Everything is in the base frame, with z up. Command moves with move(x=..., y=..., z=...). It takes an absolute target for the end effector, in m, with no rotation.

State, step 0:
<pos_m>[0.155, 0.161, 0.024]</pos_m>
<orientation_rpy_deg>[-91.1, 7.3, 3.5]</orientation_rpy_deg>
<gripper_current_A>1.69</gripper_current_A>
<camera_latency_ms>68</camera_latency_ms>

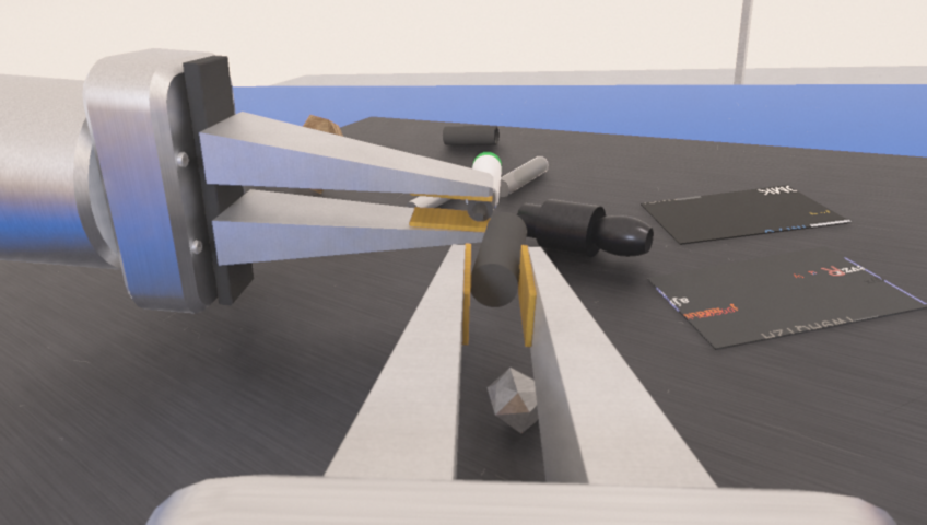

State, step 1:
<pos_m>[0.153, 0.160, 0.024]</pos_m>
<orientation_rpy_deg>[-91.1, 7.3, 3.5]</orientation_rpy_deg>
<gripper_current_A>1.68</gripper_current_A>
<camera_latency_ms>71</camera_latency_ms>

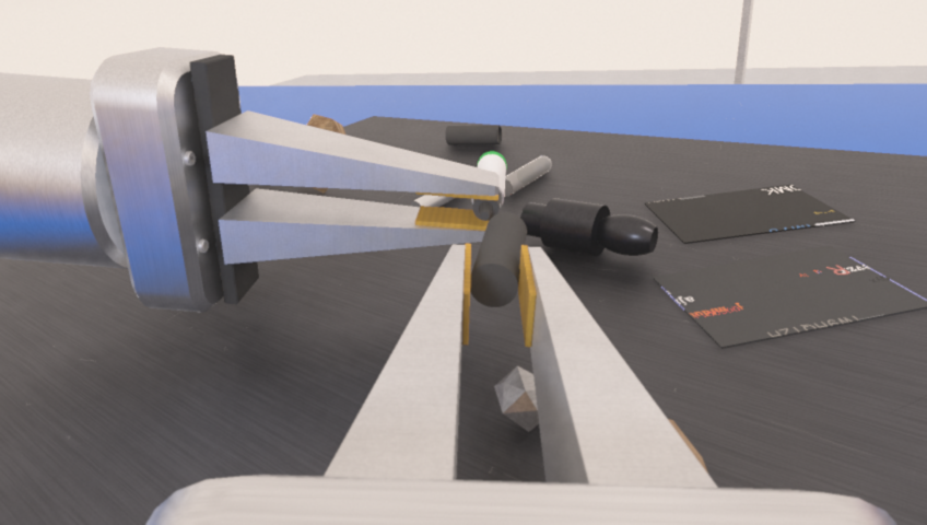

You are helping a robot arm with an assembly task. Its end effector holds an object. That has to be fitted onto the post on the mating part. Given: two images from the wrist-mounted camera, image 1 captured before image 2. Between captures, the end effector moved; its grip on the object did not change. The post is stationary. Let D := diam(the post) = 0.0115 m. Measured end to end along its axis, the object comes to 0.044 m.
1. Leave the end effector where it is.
move(x=0.153, y=0.160, z=0.024)

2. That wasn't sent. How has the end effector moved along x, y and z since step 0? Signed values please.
[-0.002, -0.001, 0.000]

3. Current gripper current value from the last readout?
1.68 A
